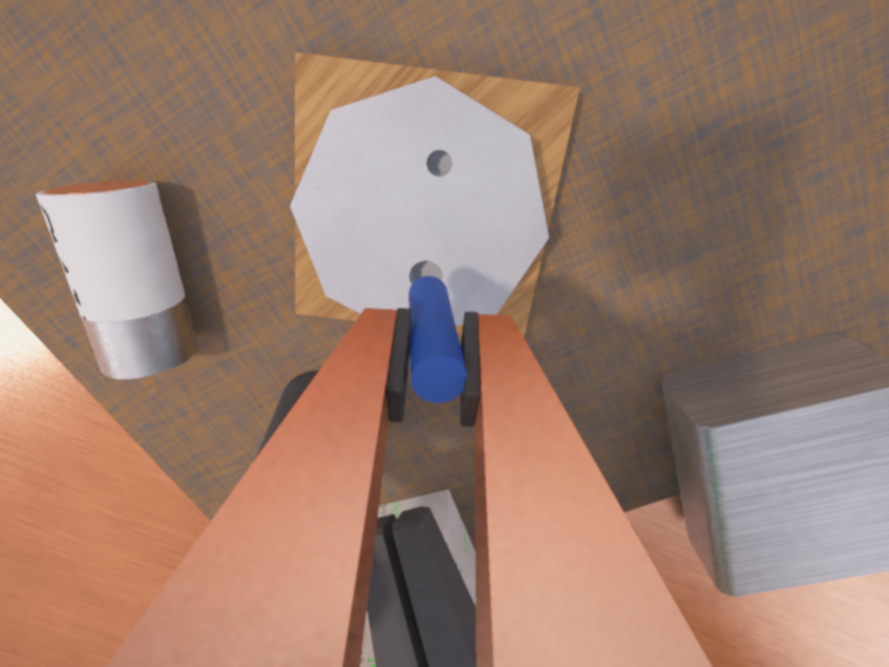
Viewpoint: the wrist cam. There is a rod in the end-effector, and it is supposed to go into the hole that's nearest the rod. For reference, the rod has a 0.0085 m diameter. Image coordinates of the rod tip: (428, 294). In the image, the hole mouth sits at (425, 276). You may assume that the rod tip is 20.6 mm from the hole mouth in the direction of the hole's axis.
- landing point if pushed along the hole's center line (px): (431, 265)
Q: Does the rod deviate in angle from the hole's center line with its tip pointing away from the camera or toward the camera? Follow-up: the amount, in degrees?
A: toward, 1°
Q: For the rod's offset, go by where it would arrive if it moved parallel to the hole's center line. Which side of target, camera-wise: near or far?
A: Near.
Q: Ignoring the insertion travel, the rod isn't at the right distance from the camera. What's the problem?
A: It's too close to the camera.
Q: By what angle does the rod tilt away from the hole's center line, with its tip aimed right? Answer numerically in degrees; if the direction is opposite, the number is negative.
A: -5
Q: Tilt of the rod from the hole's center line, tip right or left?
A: left
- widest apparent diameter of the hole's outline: 34 px
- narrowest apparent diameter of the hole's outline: 32 px
